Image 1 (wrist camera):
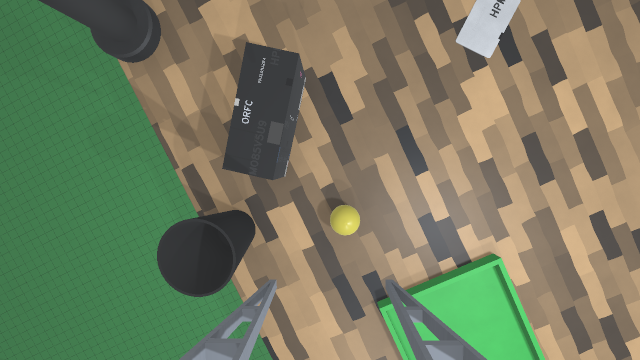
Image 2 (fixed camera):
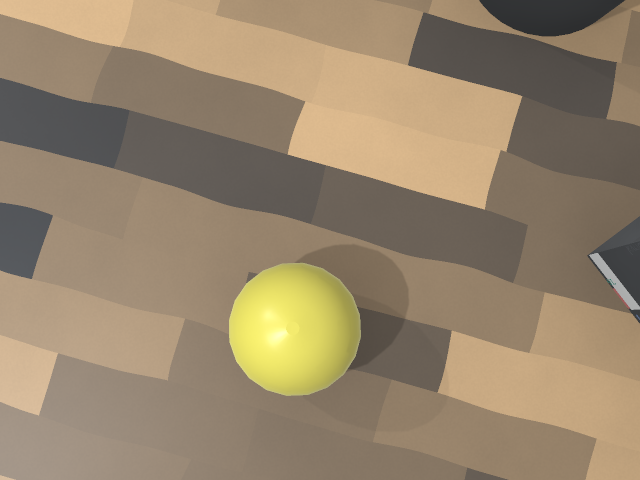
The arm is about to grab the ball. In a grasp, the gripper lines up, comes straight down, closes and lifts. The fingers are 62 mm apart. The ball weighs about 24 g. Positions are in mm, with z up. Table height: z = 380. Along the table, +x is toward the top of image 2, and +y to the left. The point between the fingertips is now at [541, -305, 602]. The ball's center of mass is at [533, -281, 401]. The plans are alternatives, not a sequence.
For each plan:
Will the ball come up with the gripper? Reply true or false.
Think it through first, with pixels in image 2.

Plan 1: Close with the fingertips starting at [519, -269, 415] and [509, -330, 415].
Open fingertips: [254, 375] and [458, 408]
Their height above the table: 35 mm
Way in: clear.
The fingers overlap it by 3 mm from their tips.
They only catch its edge, so the first finger pushes it aside.
Answer: false

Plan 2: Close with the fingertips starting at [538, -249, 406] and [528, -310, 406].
Open fingertips: [191, 311] and [385, 342]
Their height above the table: 26 mm
Way in: clear.
The fingers overlap it by 16 mm from their tips.
Width at the pads: 40 mm
Once gripped, the pads press on it about 10° from head-on.
Weight: about 24 g
Center of mass: [294, 328], 0 mm horizontally from the middle of where it's gripped
The pads can hold that.
Answer: true

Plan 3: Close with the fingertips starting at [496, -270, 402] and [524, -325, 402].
Open fingertips: [259, 447] and [434, 357]
Their height above the table: 22 mm
Way in: clear.
Between the pads: nothing. They close 5 mm to the side of it.
Answer: false
